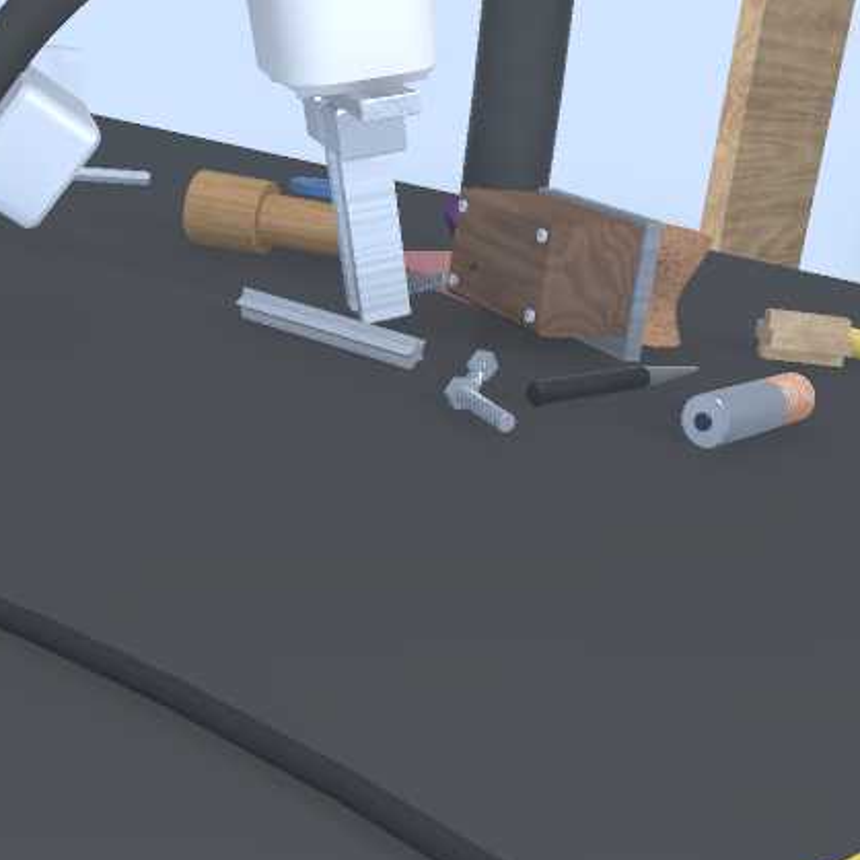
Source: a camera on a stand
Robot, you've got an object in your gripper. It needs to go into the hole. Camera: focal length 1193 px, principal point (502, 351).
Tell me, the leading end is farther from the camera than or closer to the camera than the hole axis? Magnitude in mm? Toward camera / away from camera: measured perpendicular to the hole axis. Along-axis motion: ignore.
Farther, 1.3 mm

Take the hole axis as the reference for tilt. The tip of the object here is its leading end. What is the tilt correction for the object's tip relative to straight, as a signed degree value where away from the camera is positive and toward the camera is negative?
+14°

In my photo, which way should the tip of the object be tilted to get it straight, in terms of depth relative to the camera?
Away from the camera

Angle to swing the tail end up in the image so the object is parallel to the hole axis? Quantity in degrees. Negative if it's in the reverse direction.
13

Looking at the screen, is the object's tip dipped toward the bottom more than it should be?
No
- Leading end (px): (442, 279)
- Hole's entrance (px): (473, 272)
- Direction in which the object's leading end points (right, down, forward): [0.92, -0.23, 0.32]
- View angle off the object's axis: 73 degrees

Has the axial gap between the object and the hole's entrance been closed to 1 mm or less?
No
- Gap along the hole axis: 11.2 mm
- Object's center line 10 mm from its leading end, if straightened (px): (416, 279)
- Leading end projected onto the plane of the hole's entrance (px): (471, 280)
